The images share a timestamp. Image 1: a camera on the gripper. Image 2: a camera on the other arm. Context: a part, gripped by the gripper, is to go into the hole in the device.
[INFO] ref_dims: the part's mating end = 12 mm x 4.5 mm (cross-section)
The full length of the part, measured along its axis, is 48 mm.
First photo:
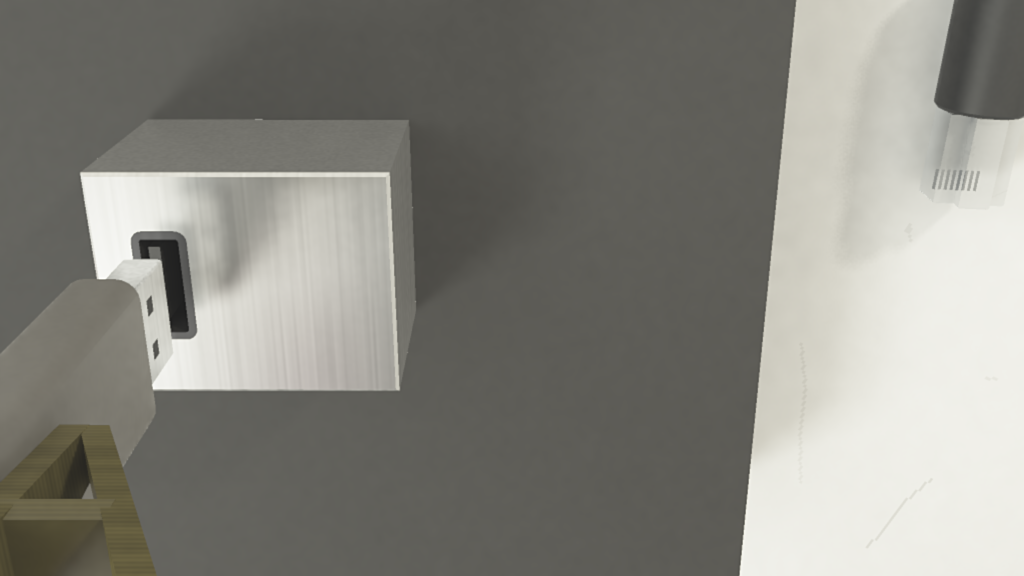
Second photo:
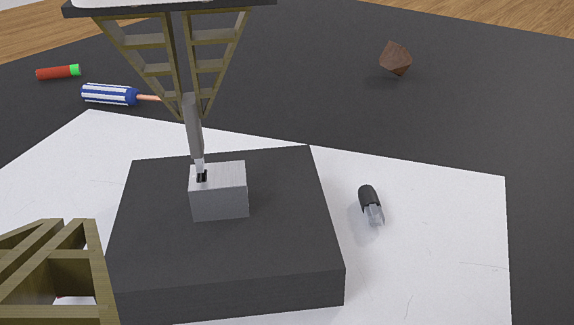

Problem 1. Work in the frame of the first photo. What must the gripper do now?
It's lined up and straight, so push it straight in.
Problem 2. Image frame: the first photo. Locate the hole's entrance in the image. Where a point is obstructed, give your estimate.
[164, 286]
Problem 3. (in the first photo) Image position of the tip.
[148, 307]
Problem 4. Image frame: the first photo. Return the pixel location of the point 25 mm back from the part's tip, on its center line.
[65, 412]
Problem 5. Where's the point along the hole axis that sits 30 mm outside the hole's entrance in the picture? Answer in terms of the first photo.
[71, 406]
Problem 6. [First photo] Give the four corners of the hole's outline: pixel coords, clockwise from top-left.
[138, 239], [177, 239], [189, 332], [151, 332]
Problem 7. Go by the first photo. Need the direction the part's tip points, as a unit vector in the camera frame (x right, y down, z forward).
[0.01, -0.38, 0.92]
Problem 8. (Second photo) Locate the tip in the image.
[200, 167]
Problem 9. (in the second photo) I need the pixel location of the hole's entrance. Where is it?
[201, 175]
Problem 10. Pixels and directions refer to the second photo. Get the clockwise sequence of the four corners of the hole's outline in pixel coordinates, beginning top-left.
[198, 170], [205, 170], [205, 181], [197, 182]
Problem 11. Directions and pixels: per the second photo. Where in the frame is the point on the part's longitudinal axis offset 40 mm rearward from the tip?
[191, 111]
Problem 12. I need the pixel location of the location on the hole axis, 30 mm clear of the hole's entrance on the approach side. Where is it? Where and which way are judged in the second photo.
[195, 135]
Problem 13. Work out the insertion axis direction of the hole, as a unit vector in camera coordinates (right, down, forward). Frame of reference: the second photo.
[0.04, 0.83, 0.56]
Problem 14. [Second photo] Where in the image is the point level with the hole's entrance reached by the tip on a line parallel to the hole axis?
[202, 175]
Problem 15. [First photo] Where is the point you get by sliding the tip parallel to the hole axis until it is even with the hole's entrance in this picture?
[165, 286]
